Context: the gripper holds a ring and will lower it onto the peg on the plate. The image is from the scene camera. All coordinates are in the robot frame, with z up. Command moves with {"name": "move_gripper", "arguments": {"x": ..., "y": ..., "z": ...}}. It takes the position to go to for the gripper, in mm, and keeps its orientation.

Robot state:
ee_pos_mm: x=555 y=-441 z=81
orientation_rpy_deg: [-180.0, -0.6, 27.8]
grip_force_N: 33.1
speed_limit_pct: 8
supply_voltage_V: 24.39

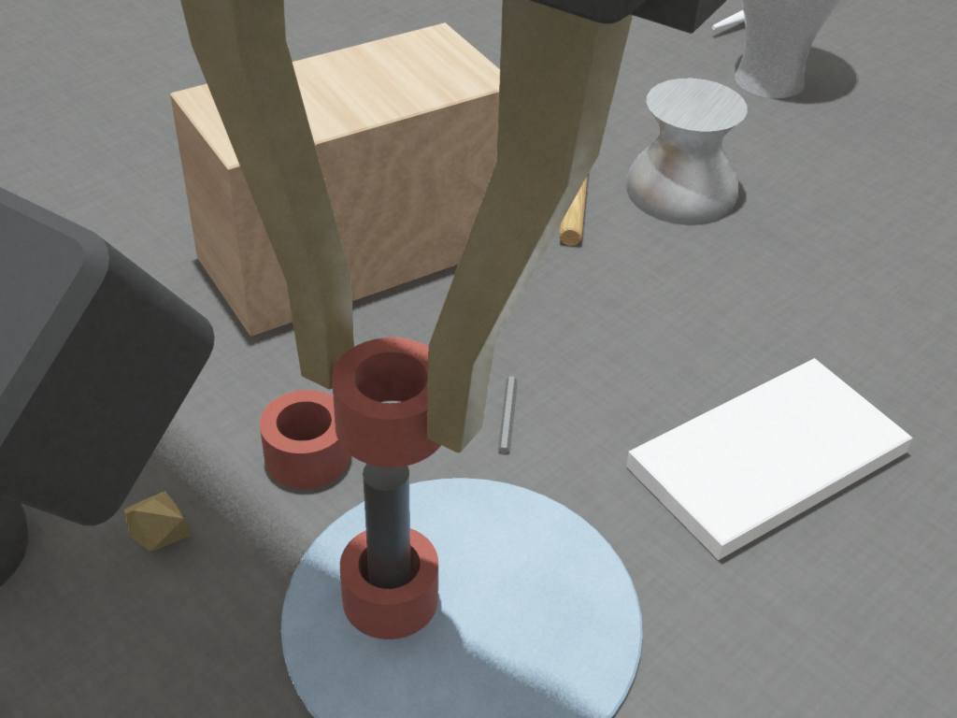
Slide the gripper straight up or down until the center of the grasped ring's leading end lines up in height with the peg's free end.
{"name": "move_gripper", "arguments": {"x": 555, "y": -441, "z": 63}}
